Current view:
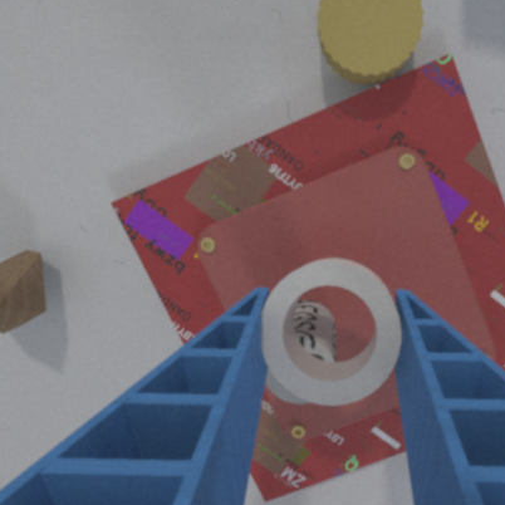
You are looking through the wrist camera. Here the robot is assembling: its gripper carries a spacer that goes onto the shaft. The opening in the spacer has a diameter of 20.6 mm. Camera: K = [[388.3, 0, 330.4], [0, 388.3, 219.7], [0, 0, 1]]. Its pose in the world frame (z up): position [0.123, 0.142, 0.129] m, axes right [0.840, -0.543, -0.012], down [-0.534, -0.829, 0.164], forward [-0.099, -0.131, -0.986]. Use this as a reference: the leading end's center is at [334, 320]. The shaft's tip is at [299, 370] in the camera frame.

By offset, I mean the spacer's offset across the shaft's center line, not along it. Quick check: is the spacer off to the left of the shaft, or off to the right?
It's off to the right.
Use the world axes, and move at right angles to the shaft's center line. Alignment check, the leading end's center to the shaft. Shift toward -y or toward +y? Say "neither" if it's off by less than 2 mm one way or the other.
-y
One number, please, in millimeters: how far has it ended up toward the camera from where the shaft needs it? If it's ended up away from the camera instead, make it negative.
+17.4 mm
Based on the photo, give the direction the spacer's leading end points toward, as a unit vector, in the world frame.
[-0.04, -0.21, -0.98]
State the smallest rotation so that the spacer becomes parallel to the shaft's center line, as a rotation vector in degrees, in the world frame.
[12, -2, 0]
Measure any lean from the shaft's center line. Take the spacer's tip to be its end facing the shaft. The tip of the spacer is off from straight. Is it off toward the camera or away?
away
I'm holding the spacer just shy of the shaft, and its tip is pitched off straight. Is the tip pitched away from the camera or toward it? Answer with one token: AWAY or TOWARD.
AWAY
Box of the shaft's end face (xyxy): [262, 336, 335, 403]
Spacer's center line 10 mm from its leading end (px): [330, 330]
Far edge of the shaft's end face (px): [295, 403]
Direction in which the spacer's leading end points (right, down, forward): [0.09, 0.03, 0.99]
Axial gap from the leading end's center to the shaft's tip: 5.0 mm
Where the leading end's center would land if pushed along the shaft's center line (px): [334, 312]
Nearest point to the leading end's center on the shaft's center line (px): [297, 381]
